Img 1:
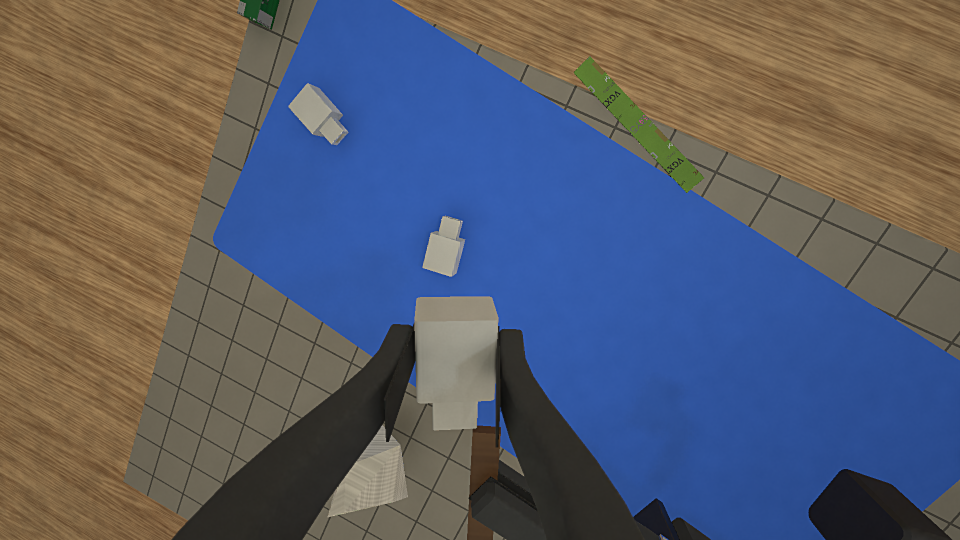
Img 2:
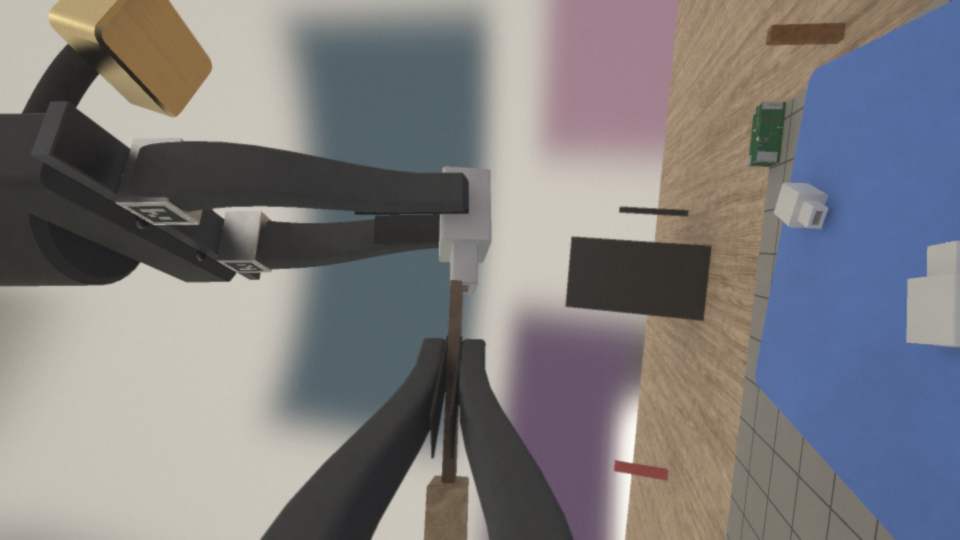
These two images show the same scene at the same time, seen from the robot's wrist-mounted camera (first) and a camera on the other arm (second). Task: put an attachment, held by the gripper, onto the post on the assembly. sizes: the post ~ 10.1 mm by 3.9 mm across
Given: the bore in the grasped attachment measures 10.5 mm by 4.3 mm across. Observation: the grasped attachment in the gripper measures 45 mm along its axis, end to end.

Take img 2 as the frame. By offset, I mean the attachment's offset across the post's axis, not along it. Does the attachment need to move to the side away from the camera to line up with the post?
No
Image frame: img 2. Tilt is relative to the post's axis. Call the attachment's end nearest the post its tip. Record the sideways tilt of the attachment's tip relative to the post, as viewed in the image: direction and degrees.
Right, 2°
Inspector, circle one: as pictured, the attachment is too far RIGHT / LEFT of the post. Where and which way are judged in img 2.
Right
